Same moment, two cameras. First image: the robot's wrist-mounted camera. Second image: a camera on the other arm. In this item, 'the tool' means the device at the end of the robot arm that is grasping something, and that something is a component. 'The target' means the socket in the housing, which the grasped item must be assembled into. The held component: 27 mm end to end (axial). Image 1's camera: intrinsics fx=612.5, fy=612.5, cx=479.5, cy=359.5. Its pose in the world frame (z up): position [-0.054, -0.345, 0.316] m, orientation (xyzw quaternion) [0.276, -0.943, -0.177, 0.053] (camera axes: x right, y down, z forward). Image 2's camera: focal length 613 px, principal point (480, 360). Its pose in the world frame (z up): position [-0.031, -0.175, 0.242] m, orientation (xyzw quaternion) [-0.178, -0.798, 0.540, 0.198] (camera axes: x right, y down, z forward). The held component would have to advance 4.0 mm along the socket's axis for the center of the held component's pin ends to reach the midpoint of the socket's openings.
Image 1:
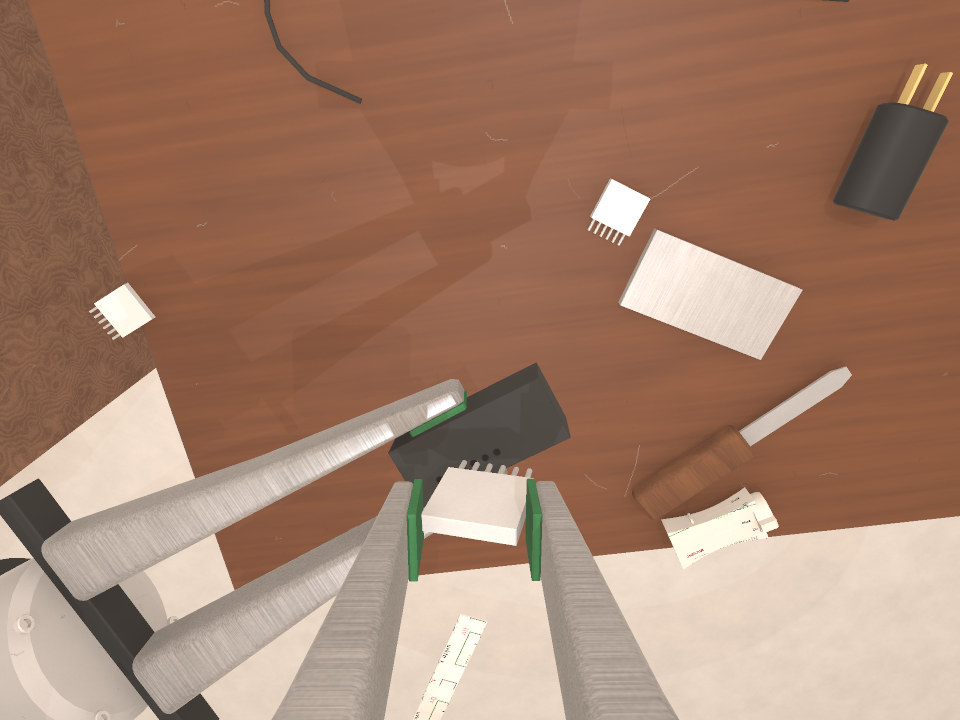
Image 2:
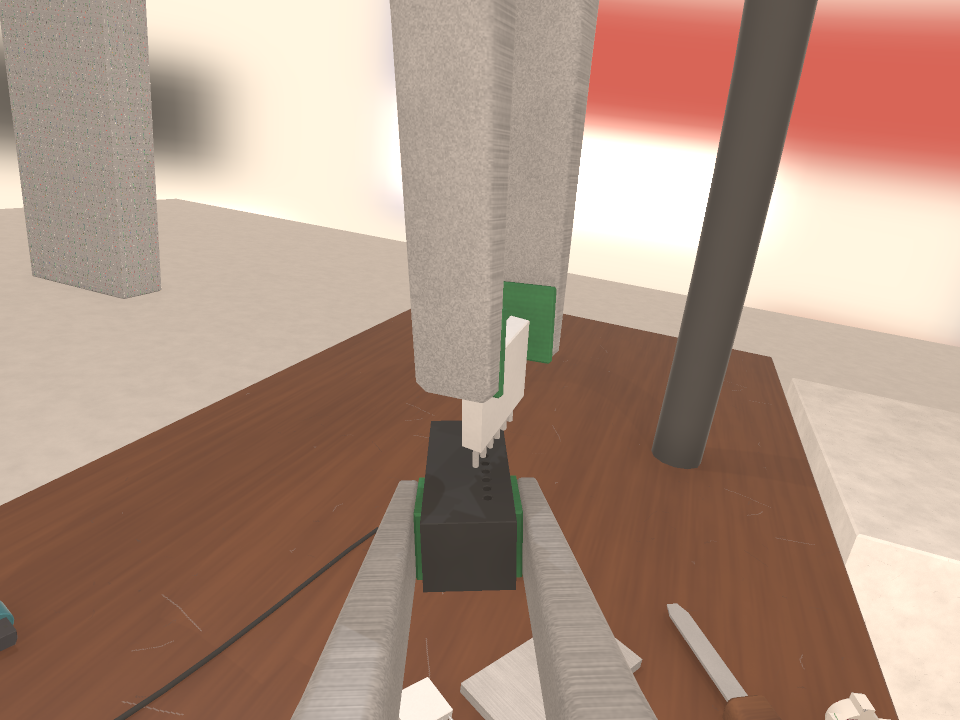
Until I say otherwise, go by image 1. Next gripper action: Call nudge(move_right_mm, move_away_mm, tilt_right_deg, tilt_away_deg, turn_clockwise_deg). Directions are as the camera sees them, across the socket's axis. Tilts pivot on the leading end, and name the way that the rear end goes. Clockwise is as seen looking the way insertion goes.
nudge(-7.5, 2.9, 11, -10, -29)
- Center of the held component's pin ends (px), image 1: (496, 466)
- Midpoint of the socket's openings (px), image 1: (467, 466)
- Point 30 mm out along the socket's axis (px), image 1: (457, 522)
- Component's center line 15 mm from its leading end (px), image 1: (481, 499)
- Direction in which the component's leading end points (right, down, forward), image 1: [0.26, -0.37, 0.89]
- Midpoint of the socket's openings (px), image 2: (486, 475)
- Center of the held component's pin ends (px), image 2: (493, 441)
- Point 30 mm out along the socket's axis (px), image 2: (485, 343)
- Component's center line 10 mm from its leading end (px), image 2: (494, 407)
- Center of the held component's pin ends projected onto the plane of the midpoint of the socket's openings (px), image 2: (493, 457)
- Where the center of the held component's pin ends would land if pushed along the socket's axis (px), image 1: (497, 460)
